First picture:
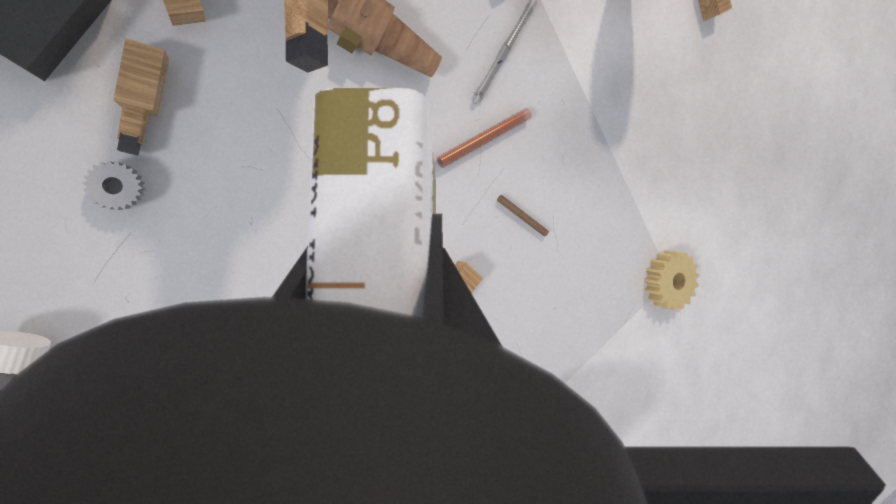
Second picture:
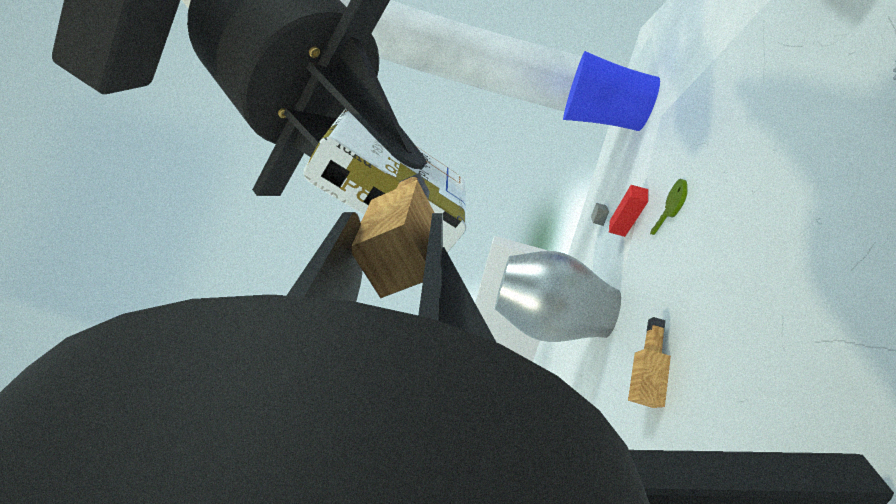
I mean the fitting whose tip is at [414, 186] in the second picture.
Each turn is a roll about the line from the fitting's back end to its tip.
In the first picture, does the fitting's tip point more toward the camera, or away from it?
toward
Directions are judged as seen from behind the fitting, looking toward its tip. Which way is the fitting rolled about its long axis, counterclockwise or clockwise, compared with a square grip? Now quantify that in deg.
counterclockwise, 25 degrees
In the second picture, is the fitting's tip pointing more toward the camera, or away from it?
away
